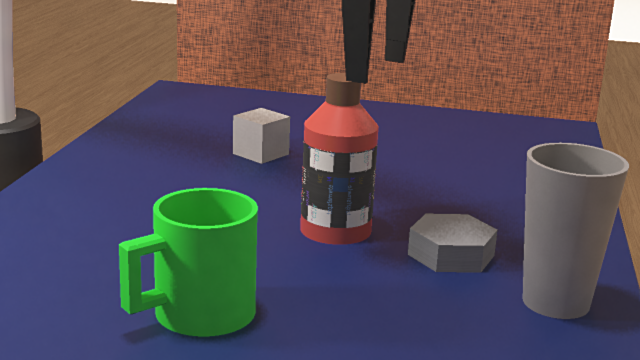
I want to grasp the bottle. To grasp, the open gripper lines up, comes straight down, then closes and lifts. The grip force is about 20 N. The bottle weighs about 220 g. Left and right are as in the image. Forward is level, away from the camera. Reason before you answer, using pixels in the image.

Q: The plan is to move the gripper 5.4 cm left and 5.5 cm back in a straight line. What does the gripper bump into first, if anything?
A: Path of the gripper's tip: [376, 71] to [306, 86]
Height above the table: 14.4 cm to 14.4 cm
Nothing is in the way.
Answer: Nothing
